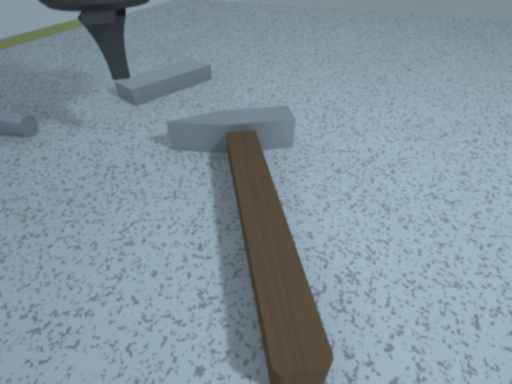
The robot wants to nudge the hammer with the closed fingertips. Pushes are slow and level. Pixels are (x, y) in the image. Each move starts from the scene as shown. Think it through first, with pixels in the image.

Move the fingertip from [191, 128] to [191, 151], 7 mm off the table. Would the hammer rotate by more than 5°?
Center of mass: [244, 136]
Looking along the push, its line passes 53 mm right of the center of mass.
Pushing on the right turns it counterclockwise.
Answer: Yes.

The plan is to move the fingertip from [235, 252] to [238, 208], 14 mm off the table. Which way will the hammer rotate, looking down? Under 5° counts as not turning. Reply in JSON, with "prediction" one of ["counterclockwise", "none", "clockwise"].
Center of mass: [244, 136]
Looking along the push, its line passes 1 mm left of the center of mass.
That leaves almost no lever to turn it.
Answer: {"prediction": "none"}
